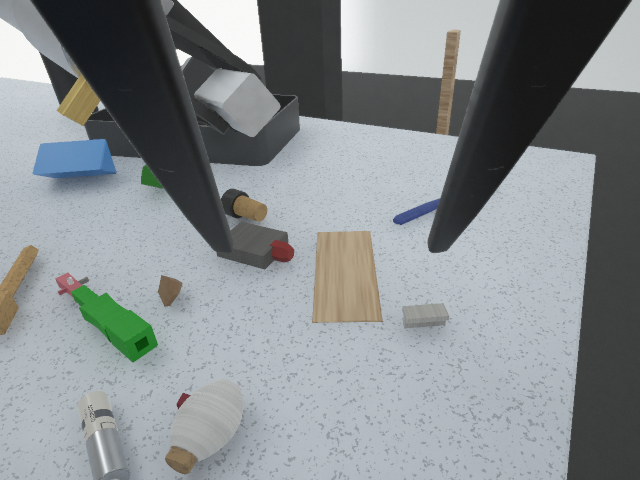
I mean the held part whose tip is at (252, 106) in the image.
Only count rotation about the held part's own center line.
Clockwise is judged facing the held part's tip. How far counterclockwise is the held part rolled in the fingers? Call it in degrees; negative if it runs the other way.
-8
